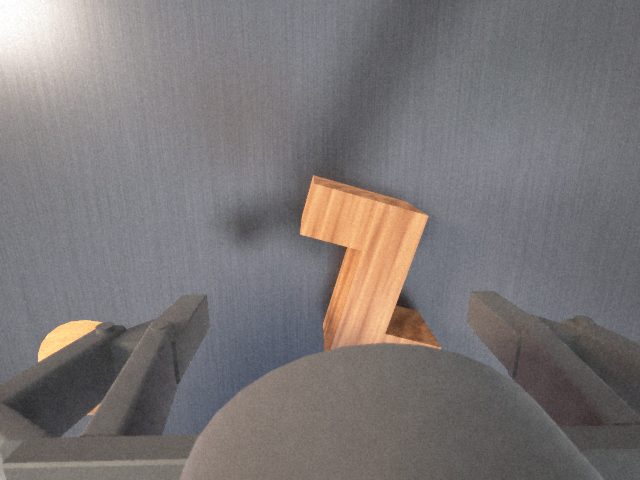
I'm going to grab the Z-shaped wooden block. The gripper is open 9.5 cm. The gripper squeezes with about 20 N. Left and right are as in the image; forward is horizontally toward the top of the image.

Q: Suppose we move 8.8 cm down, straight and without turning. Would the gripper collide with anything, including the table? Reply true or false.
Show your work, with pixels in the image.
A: Path of the gripper's tip: [339, 309] to [328, 243]
Height above the table: 5.3 cm to -3.5 cm
After 5.4 cm, a finger hits the table at [237, 251].
Answer: true

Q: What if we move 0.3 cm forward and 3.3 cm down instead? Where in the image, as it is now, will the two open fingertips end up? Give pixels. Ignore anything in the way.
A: [228, 272] and [438, 269]

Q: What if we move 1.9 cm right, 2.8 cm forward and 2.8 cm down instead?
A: [267, 220] and [492, 218]

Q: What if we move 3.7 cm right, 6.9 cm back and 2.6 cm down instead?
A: [311, 414] and [503, 410]

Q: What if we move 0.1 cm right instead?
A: [212, 311] and [472, 308]

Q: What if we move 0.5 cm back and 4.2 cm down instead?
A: [233, 280] and [430, 278]
